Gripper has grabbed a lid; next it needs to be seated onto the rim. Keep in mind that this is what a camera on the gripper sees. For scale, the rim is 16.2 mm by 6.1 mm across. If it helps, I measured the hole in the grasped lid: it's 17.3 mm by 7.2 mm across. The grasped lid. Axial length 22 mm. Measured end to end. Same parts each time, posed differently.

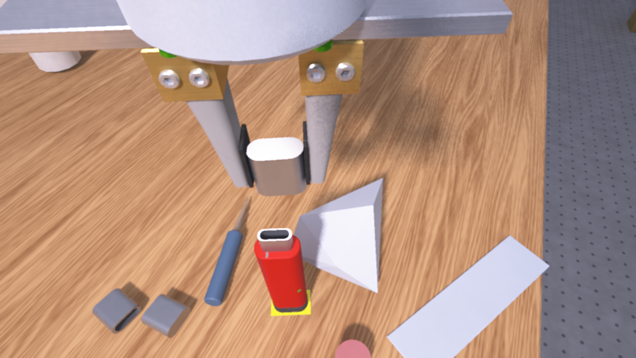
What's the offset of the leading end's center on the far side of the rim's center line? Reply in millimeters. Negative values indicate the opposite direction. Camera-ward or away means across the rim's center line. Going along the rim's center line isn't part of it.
5.8

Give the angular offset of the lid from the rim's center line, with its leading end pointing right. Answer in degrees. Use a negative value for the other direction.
1

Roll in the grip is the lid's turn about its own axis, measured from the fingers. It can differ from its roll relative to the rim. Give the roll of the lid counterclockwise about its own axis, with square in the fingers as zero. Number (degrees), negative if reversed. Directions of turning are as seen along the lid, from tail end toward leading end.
0

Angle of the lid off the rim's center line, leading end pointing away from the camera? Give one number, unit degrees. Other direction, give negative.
-2

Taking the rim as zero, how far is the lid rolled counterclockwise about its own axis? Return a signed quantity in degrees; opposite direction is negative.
1
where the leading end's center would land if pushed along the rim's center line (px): [288, 220]

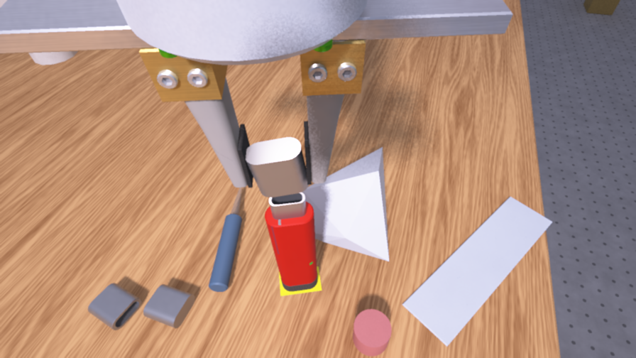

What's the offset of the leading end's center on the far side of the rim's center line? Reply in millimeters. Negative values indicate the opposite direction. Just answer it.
-0.4

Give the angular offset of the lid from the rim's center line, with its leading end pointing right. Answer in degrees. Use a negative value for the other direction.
6

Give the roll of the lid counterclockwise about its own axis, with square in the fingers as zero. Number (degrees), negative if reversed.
3

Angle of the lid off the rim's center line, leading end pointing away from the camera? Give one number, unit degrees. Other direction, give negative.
0

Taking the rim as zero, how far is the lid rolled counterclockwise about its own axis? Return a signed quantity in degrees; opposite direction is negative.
-1
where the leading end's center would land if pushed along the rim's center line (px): [287, 199]

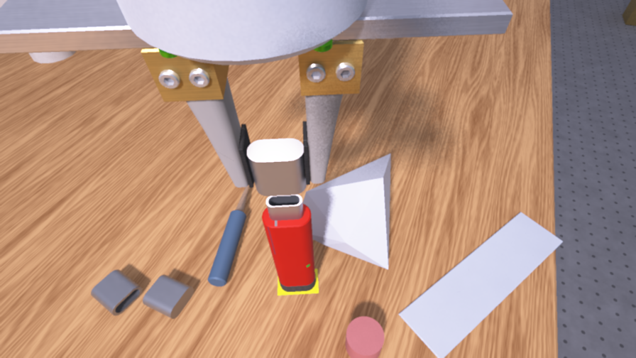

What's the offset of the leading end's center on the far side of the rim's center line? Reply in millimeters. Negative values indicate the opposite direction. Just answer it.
0.0

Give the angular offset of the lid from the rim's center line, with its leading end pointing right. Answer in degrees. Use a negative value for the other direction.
0

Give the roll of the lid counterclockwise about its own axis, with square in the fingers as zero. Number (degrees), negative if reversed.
0

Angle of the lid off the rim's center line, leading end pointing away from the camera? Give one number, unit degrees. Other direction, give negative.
0

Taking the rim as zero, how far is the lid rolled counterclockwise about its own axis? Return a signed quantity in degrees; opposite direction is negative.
0
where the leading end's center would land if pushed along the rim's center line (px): [284, 200]

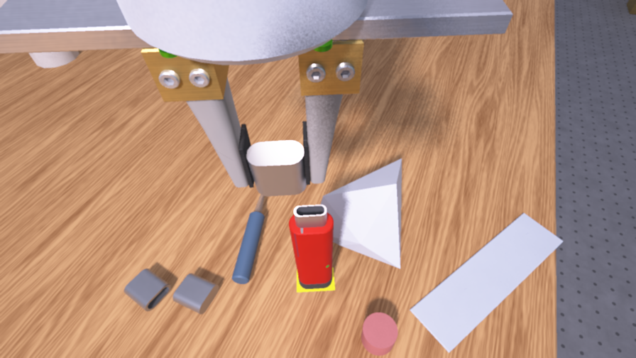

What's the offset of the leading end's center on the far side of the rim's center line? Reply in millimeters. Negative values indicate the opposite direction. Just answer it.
-1.8

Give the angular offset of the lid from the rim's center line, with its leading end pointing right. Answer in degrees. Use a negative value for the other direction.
0

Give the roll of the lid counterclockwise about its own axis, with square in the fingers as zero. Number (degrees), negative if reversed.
0

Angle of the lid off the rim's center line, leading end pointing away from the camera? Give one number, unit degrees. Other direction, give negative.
3

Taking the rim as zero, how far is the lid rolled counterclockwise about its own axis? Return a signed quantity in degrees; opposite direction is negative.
0
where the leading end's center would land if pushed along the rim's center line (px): [287, 216]
